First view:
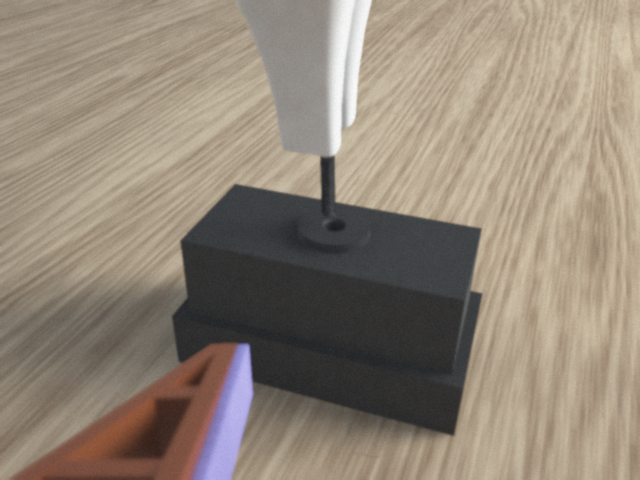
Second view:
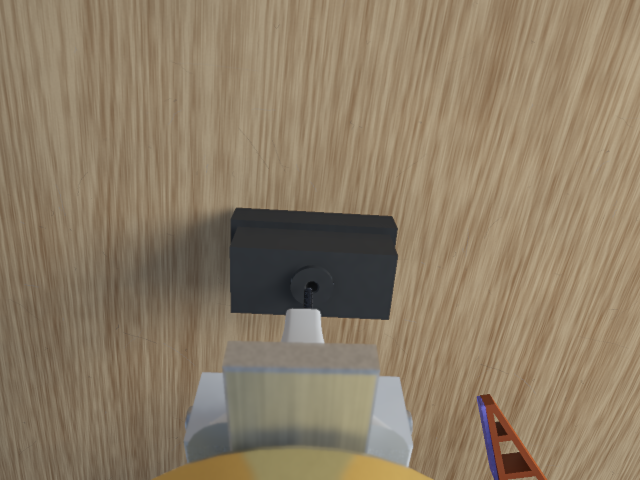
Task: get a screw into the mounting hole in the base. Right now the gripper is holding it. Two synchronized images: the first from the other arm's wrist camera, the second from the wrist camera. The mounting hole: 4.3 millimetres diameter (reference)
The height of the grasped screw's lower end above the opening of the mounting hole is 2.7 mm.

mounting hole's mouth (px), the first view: (334, 224)
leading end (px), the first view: (328, 213)
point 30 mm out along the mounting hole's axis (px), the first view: (338, 87)
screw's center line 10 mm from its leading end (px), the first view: (327, 173)
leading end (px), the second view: (308, 290)
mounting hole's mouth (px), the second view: (312, 287)
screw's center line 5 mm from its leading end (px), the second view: (308, 299)
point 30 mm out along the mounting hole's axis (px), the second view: (311, 336)
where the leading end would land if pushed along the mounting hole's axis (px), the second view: (308, 287)
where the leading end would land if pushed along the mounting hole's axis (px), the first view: (328, 223)

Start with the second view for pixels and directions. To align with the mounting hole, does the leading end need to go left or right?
right

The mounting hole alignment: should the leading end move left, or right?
right

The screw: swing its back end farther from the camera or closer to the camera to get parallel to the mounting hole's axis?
closer

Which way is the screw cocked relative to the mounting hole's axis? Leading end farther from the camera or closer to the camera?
closer

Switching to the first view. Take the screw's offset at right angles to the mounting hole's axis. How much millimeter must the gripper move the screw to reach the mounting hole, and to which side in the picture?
1.3 mm to the right

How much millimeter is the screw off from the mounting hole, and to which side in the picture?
1.3 mm to the left
